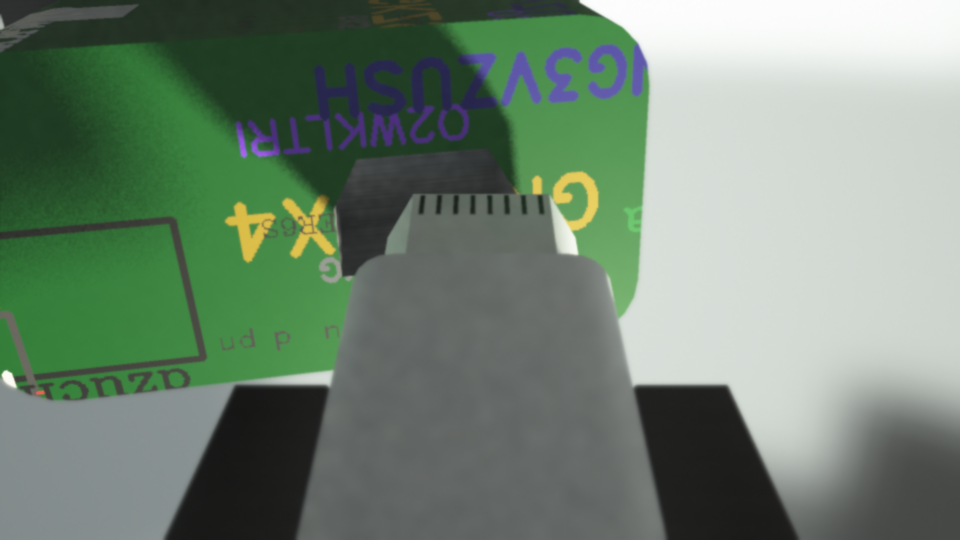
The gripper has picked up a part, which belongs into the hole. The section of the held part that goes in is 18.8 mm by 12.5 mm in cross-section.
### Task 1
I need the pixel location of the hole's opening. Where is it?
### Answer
x=427, y=212
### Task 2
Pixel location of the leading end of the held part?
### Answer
x=481, y=246
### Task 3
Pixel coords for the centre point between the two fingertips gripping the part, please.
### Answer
x=481, y=440
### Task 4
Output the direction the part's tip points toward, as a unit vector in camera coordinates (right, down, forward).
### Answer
[0.00, -0.58, 0.81]
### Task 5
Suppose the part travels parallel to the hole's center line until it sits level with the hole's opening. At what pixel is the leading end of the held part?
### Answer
x=472, y=222
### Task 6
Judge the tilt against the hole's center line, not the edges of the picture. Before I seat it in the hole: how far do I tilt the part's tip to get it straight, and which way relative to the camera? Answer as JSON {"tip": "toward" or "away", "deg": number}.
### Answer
{"tip": "away", "deg": 6.3}
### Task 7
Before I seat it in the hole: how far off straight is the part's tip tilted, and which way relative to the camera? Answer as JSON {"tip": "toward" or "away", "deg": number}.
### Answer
{"tip": "toward", "deg": 6.3}
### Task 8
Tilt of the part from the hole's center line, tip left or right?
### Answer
Right
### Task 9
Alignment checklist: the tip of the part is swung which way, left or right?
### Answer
right
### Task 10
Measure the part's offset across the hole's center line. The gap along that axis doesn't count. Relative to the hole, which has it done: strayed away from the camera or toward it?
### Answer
away
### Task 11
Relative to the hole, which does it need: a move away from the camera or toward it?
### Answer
toward
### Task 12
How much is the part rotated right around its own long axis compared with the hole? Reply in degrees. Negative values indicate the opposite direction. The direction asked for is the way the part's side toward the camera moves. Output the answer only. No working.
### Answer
1.3
